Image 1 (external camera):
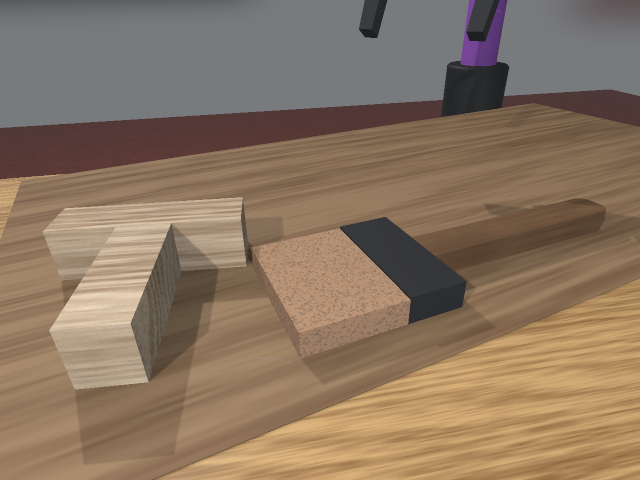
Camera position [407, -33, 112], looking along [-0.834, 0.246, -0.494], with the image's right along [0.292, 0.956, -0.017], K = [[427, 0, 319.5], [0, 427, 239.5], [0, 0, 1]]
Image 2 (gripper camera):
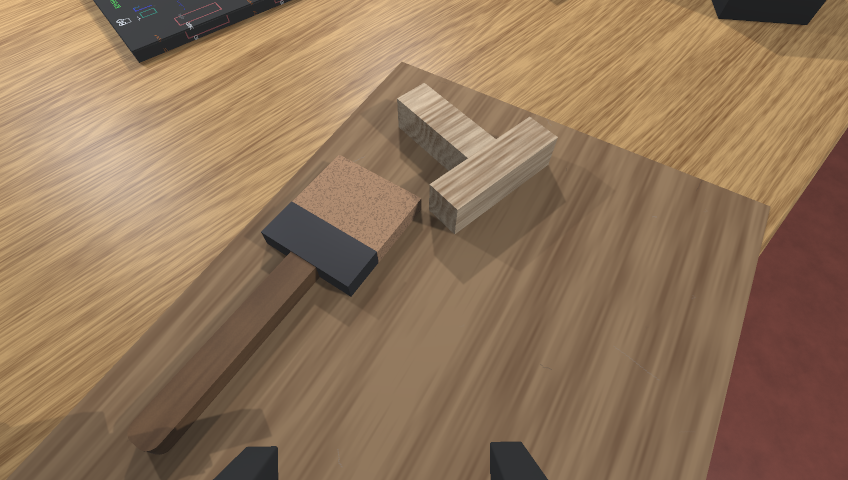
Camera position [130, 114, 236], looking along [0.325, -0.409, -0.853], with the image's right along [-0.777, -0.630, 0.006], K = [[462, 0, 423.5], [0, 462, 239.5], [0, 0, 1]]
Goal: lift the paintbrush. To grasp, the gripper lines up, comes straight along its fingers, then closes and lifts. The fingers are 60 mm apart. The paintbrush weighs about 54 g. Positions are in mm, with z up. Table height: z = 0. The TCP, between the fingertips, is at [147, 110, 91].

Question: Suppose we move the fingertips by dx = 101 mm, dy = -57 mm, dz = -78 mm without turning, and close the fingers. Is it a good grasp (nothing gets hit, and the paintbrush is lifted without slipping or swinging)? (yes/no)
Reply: no
